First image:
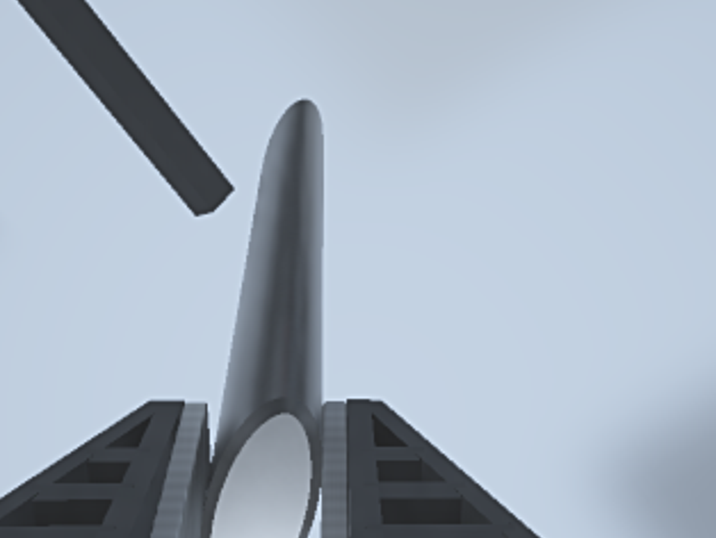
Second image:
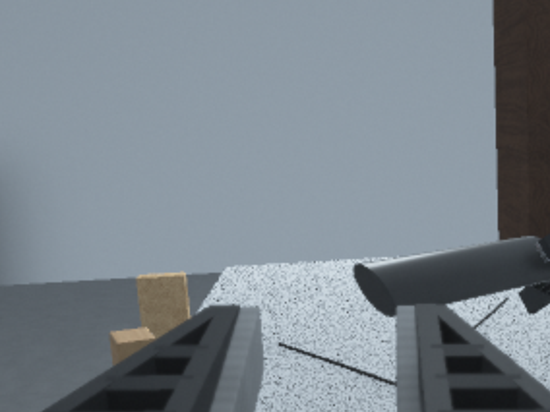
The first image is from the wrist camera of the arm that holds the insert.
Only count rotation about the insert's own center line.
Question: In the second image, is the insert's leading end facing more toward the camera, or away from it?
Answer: toward
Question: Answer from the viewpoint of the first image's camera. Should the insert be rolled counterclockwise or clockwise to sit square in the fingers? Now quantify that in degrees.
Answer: 15° counterclockwise
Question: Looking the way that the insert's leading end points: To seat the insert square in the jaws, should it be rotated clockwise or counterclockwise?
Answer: counterclockwise
